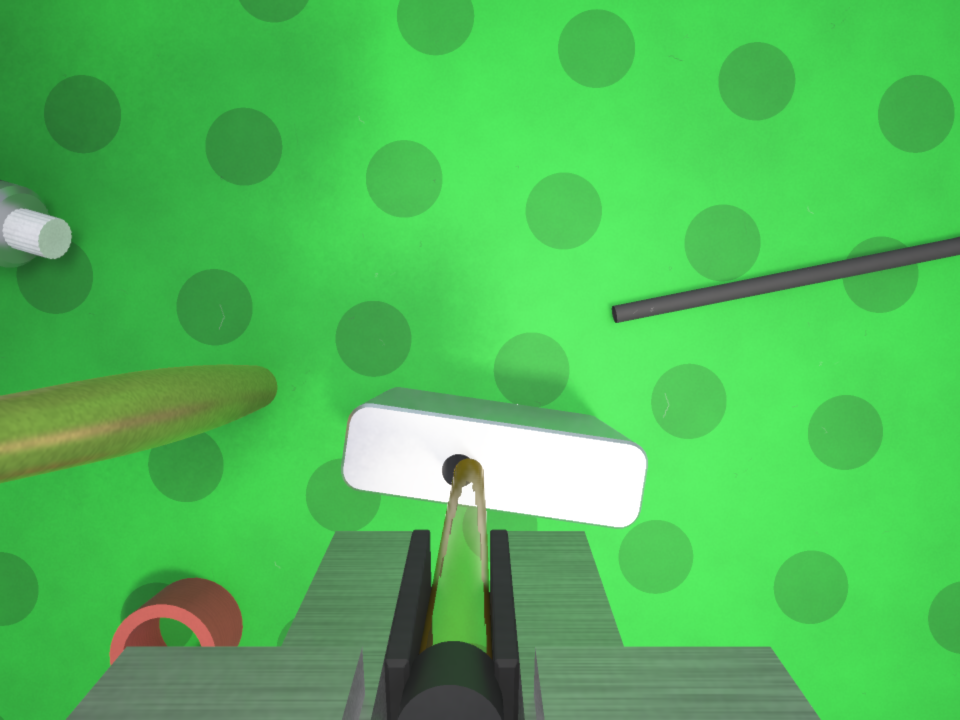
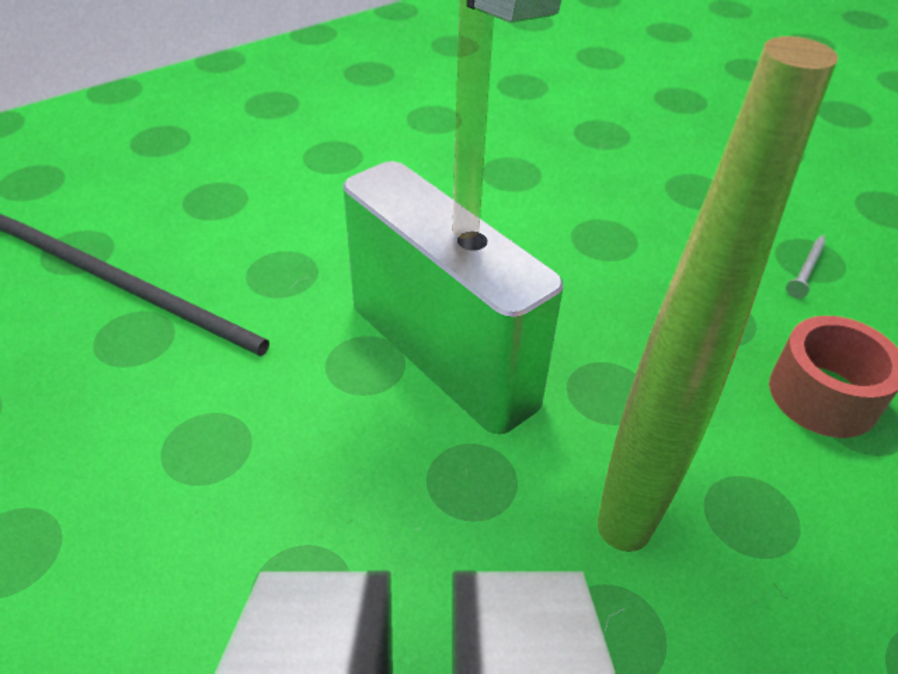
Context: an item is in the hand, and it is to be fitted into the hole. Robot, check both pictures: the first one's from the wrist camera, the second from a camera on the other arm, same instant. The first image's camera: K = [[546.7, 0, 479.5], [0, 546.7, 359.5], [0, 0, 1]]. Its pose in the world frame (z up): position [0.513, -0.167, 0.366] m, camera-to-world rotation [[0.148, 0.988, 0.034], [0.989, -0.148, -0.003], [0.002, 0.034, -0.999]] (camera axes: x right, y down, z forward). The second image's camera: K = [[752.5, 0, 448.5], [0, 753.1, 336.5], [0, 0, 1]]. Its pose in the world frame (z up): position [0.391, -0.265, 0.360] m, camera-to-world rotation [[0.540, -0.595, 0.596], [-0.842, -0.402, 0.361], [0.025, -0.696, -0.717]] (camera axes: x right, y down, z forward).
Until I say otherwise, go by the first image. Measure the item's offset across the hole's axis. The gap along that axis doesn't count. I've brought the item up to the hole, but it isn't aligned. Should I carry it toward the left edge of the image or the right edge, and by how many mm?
The left edge, 2.9 mm
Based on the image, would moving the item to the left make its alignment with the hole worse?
No
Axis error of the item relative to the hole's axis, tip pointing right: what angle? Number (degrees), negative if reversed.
0
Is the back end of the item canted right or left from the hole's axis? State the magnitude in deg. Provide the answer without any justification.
0 deg
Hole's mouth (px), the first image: (458, 470)
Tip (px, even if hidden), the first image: (469, 472)
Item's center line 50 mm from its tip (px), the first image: (464, 540)
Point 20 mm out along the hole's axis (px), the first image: (455, 490)
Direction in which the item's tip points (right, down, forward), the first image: [0.00, -0.03, 1.00]
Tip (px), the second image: (465, 231)
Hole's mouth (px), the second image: (472, 240)
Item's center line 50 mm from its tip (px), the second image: (473, 73)
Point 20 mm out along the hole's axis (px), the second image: (475, 184)
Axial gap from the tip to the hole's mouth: 2.1 mm
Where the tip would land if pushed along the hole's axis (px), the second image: (465, 236)
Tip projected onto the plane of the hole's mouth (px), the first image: (469, 471)
